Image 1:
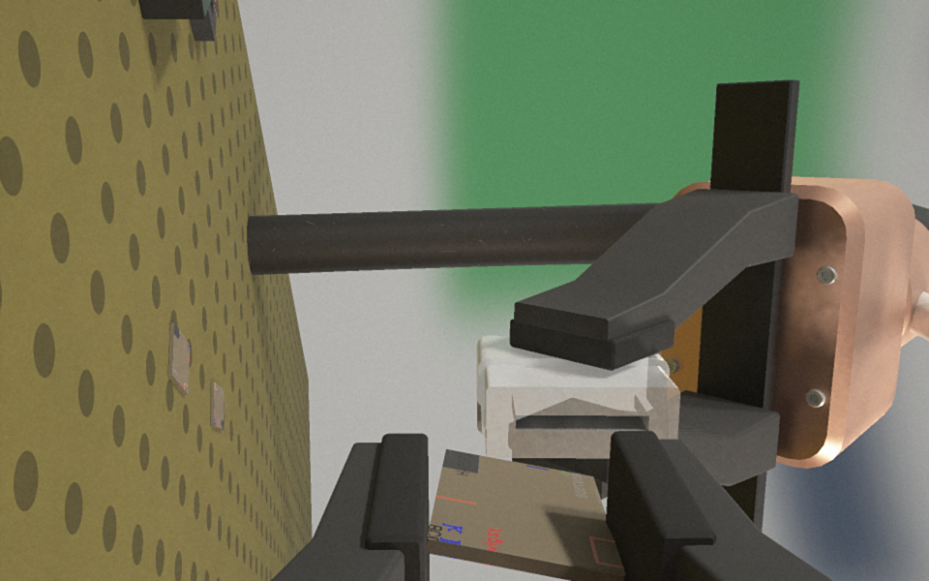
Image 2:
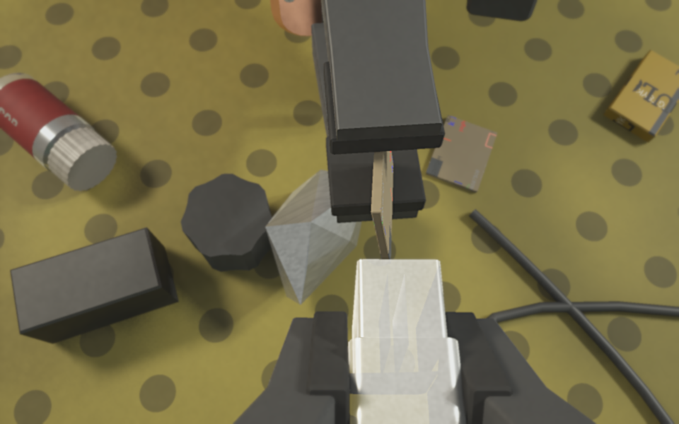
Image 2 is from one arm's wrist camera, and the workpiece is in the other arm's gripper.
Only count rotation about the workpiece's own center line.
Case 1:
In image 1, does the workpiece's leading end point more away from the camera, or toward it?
away

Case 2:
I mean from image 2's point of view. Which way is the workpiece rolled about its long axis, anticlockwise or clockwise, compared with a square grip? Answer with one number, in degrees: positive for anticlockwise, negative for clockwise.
10
